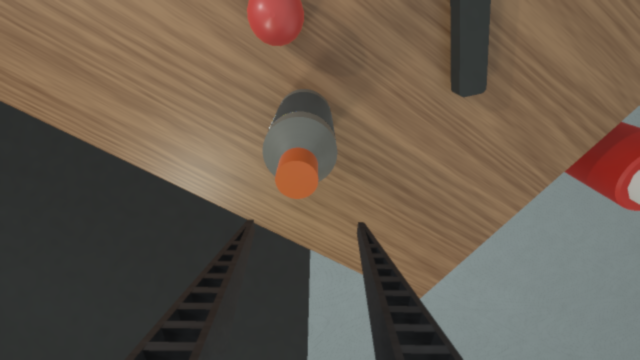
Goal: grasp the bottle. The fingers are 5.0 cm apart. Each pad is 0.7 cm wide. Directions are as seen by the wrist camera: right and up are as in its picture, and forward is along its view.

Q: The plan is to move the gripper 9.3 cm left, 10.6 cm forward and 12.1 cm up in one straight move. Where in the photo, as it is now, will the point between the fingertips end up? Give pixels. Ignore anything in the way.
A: (201, 64)

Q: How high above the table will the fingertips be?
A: 4.9 cm

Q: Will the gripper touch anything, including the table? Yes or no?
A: No

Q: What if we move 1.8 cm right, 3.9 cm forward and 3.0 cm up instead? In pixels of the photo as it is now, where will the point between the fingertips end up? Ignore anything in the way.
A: (338, 167)

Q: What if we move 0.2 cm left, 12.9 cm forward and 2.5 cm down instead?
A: (310, 231)
